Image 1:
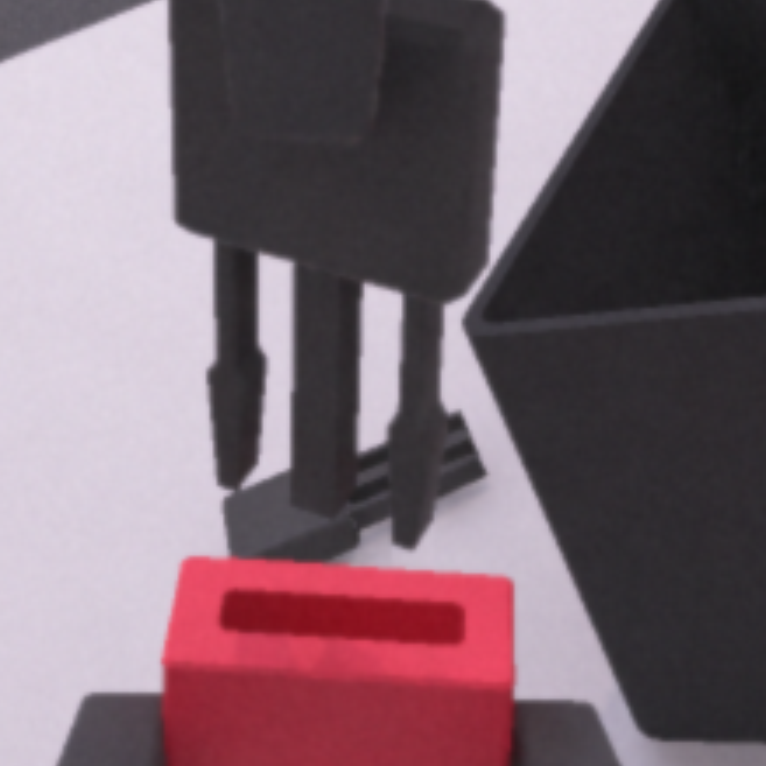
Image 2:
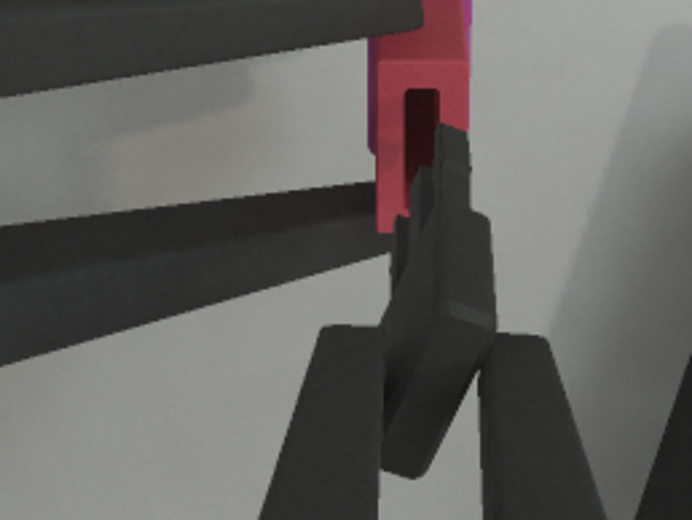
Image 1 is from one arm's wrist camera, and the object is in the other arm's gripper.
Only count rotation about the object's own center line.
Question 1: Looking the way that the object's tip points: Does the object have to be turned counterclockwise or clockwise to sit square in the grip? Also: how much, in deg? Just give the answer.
19° counterclockwise
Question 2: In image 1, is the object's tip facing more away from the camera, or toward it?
Away
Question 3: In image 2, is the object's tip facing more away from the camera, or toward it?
Away
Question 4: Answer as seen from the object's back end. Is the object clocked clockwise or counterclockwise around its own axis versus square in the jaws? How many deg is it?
19° clockwise
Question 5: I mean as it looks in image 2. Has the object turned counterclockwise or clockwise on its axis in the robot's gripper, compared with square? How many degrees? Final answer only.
19° clockwise
